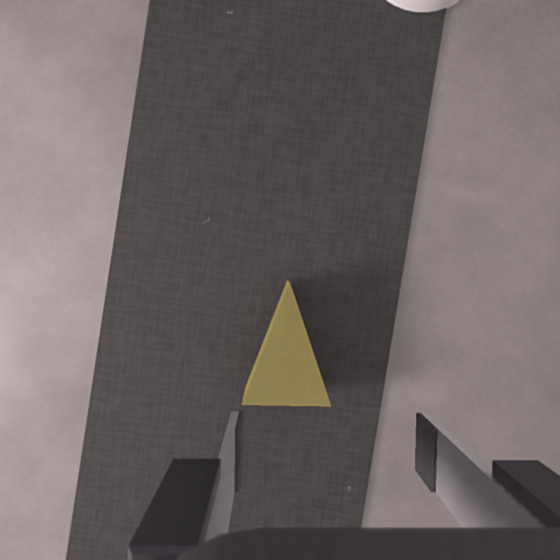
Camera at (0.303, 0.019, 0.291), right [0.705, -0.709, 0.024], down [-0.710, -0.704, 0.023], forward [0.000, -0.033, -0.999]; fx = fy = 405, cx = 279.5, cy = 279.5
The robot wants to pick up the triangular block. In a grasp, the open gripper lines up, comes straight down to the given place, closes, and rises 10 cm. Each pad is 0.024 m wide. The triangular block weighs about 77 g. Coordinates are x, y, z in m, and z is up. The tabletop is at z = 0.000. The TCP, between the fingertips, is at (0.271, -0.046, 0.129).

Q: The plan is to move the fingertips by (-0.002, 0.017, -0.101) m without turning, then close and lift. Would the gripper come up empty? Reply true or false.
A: false

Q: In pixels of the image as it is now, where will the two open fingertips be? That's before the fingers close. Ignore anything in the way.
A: (232, 359) and (339, 360)

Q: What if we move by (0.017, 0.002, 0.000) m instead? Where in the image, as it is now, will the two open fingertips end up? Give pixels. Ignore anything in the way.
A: (269, 406) and (441, 408)

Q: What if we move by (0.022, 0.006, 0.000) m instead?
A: (271, 389) and (442, 390)

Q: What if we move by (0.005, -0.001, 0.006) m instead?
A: (252, 438) and (430, 439)

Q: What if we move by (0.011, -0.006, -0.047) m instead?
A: (271, 395) and (405, 396)
